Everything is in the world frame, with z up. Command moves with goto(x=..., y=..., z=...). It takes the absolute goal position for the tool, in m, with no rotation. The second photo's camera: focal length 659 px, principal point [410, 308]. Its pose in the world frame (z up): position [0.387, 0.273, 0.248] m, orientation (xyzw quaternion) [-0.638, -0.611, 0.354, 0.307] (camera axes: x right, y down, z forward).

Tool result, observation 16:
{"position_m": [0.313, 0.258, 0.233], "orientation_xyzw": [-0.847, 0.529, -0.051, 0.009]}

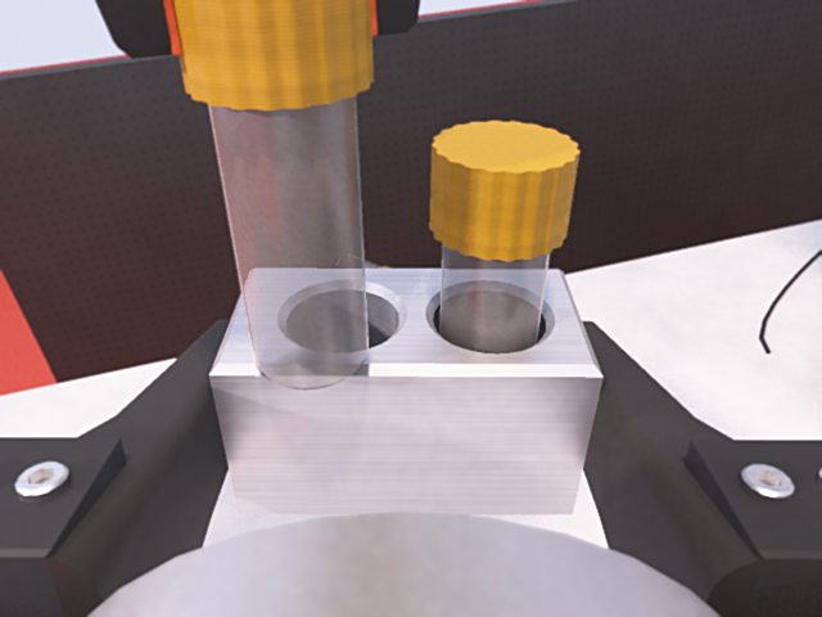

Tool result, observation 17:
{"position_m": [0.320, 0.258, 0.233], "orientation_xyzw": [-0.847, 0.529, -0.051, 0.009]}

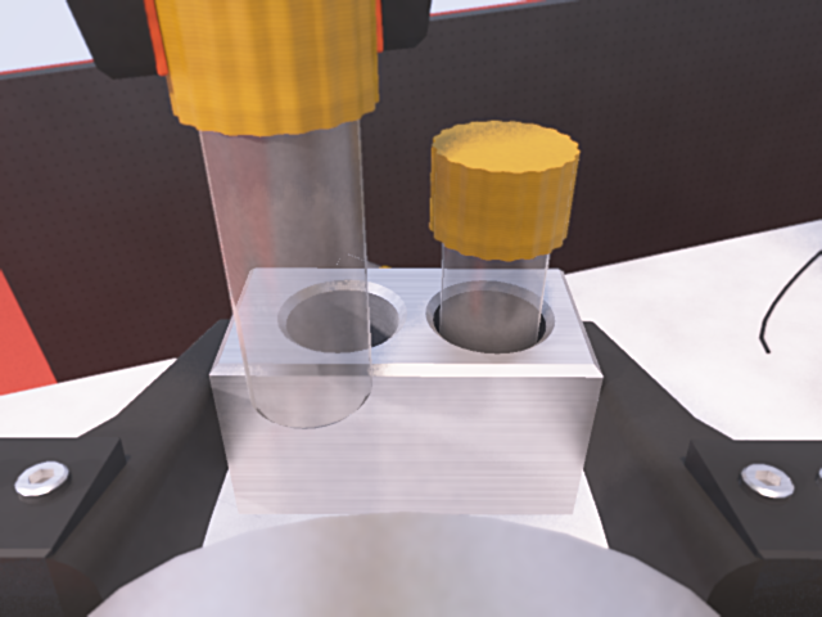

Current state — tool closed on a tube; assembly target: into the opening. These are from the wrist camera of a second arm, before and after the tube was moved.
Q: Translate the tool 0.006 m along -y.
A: goto(x=0.320, y=0.252, z=0.233)

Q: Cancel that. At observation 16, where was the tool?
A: [0.313, 0.258, 0.233]

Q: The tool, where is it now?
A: [0.320, 0.258, 0.233]
